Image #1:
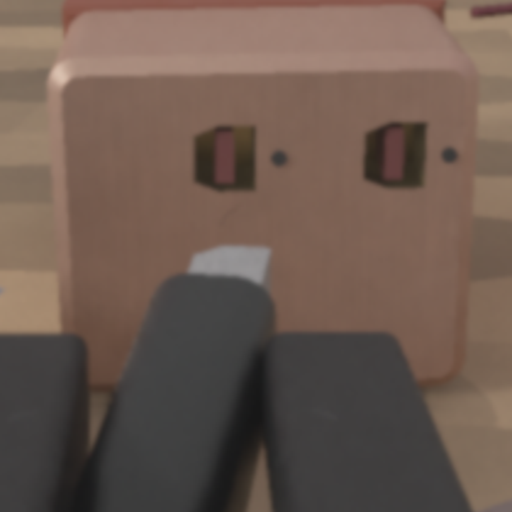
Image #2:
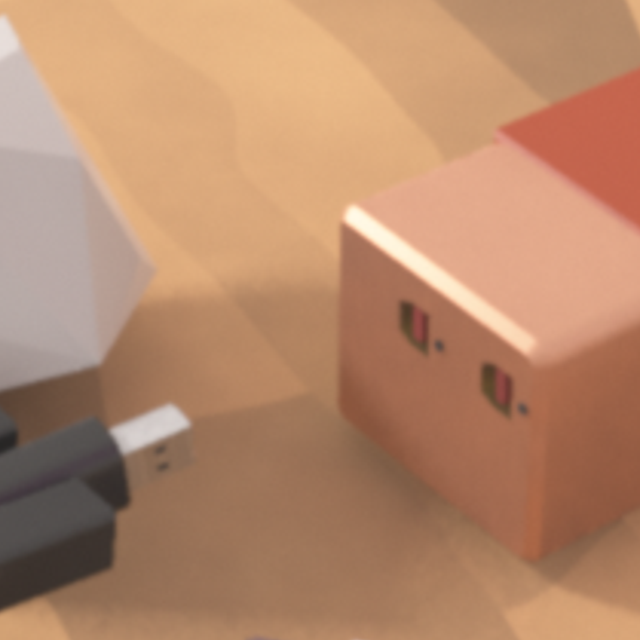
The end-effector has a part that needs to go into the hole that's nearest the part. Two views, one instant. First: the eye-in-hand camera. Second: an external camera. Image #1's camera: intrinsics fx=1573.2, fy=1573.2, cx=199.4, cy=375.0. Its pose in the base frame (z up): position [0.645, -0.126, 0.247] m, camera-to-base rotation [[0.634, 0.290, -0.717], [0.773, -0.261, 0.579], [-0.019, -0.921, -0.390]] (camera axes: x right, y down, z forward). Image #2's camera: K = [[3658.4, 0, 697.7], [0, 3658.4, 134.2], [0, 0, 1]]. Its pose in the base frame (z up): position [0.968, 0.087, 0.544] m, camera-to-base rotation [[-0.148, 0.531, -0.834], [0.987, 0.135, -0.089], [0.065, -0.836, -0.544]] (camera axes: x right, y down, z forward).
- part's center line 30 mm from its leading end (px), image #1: [180, 452]
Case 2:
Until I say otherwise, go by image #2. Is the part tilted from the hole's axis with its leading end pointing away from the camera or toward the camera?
toward
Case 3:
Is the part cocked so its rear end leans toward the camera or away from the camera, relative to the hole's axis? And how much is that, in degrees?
away, 12°
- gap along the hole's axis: 44.9 mm
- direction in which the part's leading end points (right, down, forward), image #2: [0.84, -0.35, 0.41]
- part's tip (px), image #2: [184, 430]
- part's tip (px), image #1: [232, 282]
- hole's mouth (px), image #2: [414, 325]
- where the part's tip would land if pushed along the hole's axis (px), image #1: [224, 159]
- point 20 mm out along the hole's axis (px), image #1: [227, 206]
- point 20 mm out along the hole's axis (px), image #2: [314, 371]
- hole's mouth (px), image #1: [224, 159]
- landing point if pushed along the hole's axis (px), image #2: [413, 325]
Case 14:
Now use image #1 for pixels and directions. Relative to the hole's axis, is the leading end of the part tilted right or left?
right
